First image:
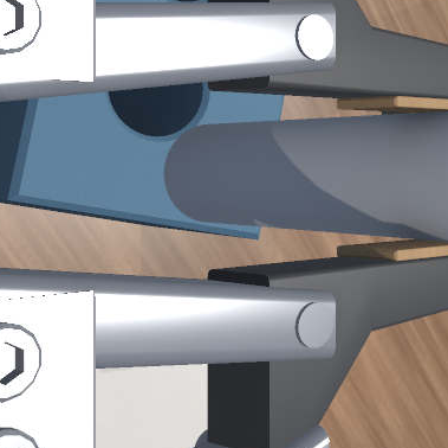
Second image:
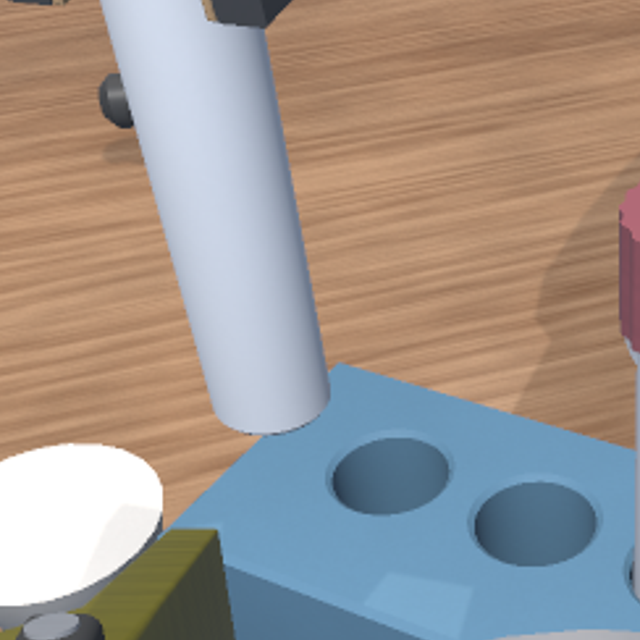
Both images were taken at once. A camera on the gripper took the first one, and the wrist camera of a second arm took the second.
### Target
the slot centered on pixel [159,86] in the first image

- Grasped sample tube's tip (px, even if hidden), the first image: [208, 173]
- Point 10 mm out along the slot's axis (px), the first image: [188, 84]
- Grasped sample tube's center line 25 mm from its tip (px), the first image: [289, 174]
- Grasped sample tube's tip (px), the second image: [273, 403]
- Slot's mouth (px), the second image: [390, 470]
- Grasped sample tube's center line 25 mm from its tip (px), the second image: [236, 240]
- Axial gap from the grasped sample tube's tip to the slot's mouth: 11.7 mm
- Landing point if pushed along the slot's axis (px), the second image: [291, 467]
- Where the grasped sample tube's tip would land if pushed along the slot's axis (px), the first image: [173, 171]
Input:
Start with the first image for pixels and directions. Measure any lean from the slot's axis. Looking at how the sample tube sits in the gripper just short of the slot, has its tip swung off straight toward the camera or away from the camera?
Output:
Its tip has swung 2° away from the camera.
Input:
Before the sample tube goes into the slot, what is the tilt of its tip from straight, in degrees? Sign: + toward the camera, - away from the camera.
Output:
-2°
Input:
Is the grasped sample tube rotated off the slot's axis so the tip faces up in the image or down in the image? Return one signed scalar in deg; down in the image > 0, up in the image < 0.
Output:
1
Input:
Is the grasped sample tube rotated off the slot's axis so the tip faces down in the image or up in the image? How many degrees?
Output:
1° down
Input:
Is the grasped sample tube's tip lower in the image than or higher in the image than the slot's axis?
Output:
Lower
